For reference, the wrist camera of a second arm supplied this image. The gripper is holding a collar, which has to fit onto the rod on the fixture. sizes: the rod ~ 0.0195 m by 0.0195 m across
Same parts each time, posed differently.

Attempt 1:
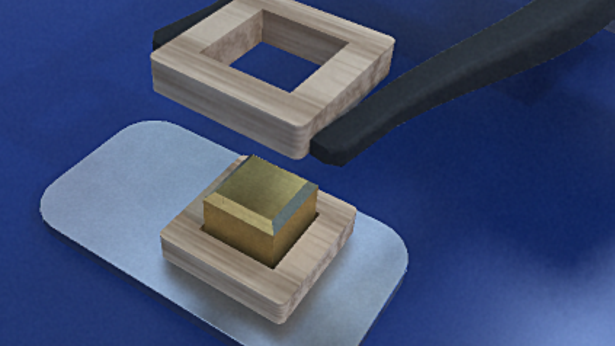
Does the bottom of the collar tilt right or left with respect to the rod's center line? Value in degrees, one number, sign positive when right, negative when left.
0
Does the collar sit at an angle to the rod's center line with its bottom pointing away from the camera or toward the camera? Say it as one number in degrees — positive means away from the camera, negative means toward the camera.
0
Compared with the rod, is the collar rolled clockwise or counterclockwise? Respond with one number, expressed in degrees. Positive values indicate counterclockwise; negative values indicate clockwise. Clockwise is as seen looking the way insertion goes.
-2
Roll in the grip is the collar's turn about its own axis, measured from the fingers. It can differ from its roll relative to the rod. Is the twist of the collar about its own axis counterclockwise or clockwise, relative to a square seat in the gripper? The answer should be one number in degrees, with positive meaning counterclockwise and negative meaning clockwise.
9
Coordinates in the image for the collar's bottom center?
(273, 80)
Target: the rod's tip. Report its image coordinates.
(261, 186)
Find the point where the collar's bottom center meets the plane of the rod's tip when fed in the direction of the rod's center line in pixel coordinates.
(268, 178)

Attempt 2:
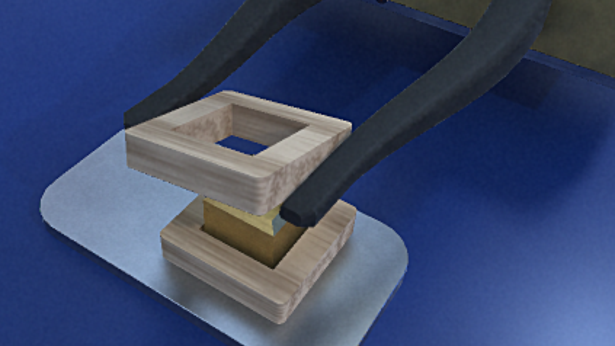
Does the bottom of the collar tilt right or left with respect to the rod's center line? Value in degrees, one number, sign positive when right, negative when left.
0
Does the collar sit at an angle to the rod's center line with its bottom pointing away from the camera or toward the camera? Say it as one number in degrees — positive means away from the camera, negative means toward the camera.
-18
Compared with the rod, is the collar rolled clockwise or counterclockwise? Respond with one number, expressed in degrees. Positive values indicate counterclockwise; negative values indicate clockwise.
-2
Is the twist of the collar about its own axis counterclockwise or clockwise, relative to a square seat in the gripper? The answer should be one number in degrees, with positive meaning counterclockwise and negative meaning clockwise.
-1
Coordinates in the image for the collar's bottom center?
(240, 161)
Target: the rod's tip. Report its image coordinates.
(261, 186)
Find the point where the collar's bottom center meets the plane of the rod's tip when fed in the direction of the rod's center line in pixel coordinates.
(240, 193)

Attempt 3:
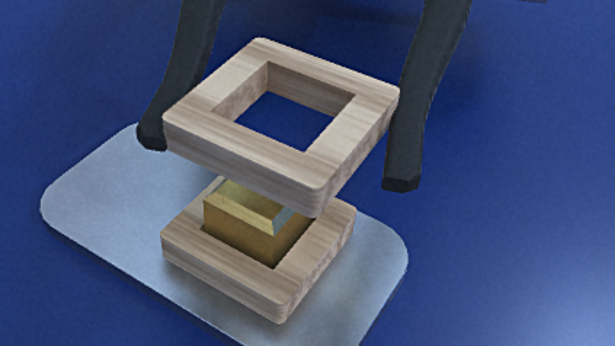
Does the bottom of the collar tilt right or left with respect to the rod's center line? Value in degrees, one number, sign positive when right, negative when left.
0
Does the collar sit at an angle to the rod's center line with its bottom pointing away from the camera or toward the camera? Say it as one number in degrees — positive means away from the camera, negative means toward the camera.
0
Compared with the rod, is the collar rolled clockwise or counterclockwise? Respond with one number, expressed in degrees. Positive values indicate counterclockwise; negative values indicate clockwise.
1
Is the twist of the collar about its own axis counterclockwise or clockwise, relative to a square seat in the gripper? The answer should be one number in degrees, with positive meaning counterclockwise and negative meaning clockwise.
-20
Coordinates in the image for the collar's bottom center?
(282, 133)
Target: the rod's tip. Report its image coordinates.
(261, 186)
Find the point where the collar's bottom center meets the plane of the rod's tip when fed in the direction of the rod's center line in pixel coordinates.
(278, 196)

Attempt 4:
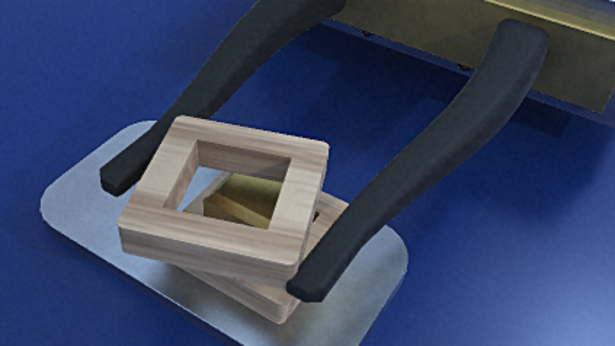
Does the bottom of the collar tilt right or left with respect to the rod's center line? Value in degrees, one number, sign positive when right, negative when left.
0
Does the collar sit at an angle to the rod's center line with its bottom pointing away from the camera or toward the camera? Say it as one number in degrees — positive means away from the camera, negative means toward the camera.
0
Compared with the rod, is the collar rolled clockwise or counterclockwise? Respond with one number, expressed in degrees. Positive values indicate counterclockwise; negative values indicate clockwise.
19
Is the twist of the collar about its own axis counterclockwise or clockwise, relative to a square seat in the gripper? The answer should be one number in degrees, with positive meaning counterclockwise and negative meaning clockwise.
19
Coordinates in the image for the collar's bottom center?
(230, 208)
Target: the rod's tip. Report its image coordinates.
(261, 186)
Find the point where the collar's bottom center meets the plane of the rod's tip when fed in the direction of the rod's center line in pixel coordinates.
(230, 222)

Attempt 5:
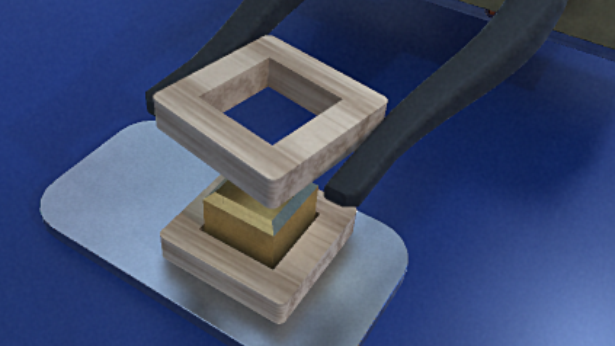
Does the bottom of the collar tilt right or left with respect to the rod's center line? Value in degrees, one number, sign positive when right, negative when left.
0
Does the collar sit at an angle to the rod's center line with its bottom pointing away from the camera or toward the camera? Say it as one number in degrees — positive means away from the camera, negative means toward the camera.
0
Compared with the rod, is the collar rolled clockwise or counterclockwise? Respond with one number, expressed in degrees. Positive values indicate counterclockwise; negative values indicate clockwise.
-11
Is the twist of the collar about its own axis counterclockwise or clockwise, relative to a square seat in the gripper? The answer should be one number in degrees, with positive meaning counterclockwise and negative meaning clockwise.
-10
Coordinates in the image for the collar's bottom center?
(269, 127)
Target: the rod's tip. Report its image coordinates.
(261, 186)
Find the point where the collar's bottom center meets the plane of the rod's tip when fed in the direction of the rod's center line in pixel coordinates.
(266, 180)

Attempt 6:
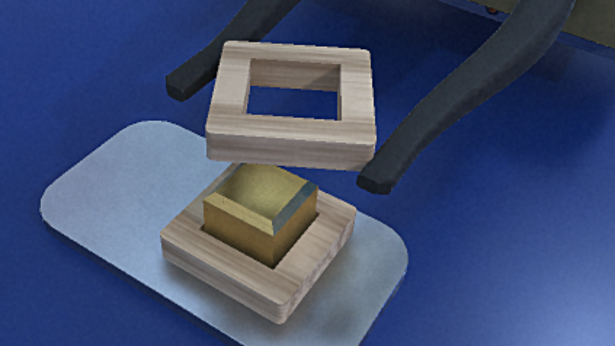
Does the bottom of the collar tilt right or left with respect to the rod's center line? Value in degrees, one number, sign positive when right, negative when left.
0
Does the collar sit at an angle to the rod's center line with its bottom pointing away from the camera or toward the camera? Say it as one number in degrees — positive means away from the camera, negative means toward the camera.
0
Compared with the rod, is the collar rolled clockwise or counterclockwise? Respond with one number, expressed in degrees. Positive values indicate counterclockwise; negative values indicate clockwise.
29
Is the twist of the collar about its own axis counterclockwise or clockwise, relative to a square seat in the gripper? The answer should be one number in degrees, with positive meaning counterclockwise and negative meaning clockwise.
29
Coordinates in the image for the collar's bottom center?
(291, 115)
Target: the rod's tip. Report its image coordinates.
(261, 186)
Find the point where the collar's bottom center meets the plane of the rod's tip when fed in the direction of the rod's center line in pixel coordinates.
(288, 151)

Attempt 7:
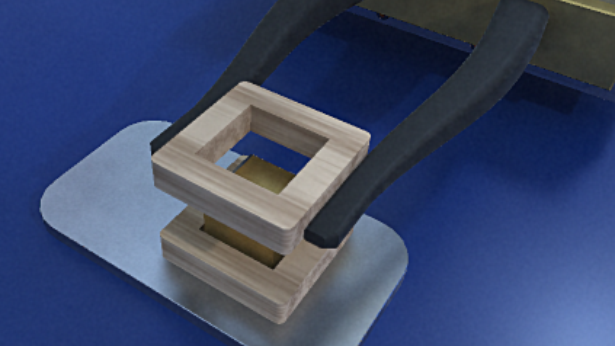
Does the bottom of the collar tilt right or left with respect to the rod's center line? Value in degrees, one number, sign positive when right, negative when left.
0
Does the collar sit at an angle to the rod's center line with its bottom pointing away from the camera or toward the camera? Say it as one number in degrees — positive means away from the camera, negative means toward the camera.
0
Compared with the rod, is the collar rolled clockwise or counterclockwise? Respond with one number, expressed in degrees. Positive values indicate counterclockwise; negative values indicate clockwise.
0
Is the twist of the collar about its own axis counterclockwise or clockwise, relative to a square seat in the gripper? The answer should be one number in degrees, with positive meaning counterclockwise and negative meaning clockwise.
0
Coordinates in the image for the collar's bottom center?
(262, 172)
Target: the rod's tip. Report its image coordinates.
(261, 186)
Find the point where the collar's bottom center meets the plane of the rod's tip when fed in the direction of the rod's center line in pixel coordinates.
(261, 186)
